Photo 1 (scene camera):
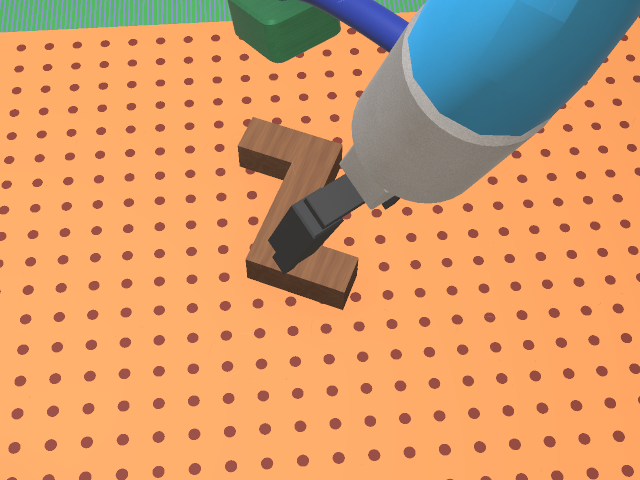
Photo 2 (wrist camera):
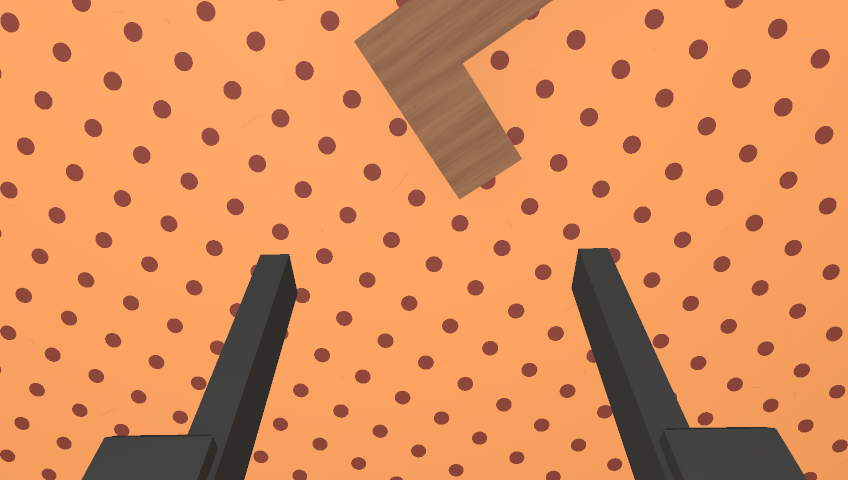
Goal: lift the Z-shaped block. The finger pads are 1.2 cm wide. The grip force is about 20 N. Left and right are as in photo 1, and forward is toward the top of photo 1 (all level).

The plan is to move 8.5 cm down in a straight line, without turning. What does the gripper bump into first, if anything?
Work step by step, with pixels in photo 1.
Path of the gripper's tip: (333, 230) to (329, 299)
Height above the table: 11.0 cm to 2.5 cm
Nothing is in the way.
Answer: Nothing
